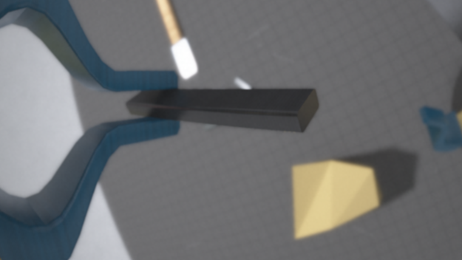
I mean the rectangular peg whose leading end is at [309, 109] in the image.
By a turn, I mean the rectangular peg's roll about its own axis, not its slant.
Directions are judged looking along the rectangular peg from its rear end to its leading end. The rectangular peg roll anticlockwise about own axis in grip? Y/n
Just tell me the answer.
no
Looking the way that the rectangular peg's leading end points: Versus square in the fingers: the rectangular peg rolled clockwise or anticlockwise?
clockwise
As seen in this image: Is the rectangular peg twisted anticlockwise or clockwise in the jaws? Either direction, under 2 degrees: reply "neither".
anticlockwise
